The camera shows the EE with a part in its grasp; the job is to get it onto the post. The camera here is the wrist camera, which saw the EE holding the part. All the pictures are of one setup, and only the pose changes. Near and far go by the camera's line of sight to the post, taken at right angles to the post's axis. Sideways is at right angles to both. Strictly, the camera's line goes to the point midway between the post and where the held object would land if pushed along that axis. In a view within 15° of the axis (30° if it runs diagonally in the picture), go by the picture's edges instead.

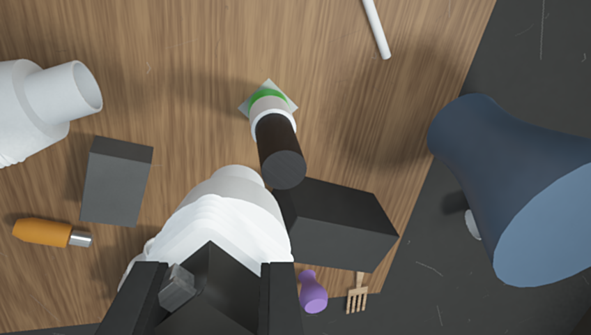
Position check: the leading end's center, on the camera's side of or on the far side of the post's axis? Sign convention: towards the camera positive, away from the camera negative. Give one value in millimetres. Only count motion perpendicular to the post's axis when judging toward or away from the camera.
-3.8

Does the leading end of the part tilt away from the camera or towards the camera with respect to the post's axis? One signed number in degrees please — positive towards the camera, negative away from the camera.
-4
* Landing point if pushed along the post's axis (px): (236,185)

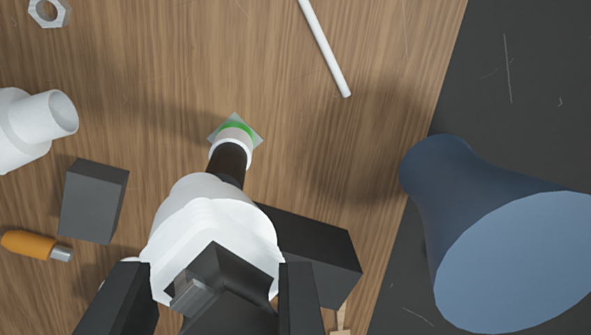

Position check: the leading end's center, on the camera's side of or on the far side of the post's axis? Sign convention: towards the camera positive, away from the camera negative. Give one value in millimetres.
2.9
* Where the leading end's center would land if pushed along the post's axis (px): (204,182)

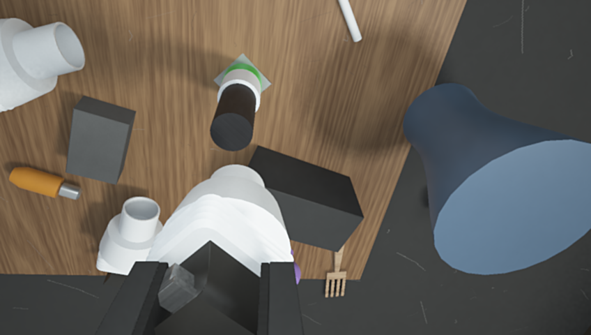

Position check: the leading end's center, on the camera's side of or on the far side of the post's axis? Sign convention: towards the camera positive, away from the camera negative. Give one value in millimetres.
-12.4

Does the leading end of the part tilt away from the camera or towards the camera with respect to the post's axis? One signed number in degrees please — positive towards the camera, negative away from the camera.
-3
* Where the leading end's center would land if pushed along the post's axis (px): (241,157)

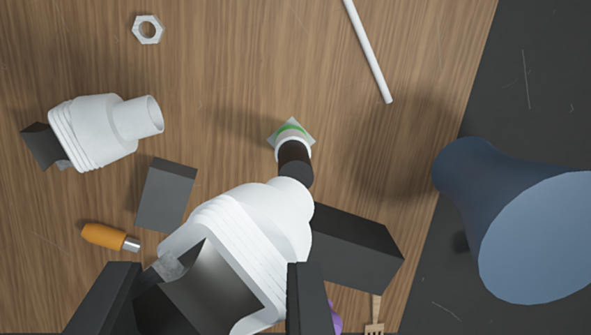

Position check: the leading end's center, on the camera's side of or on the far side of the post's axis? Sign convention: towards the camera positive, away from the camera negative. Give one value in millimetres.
9.9

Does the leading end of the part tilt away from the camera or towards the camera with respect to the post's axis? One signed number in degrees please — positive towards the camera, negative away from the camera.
2
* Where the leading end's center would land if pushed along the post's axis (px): (284,162)

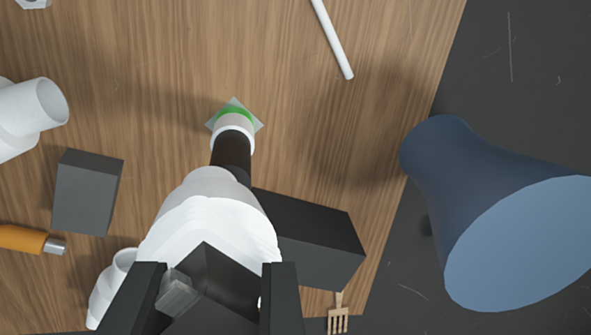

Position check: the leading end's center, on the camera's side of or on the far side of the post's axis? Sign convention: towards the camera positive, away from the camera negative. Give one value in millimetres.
0.7
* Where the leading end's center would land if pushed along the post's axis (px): (211,181)

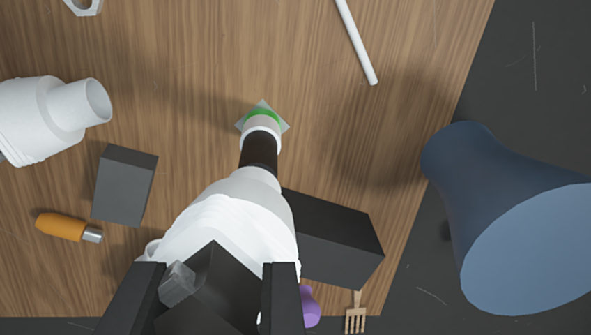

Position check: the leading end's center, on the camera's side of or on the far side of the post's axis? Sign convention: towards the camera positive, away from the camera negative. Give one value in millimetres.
6.2
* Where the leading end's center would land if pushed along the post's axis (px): (255,170)
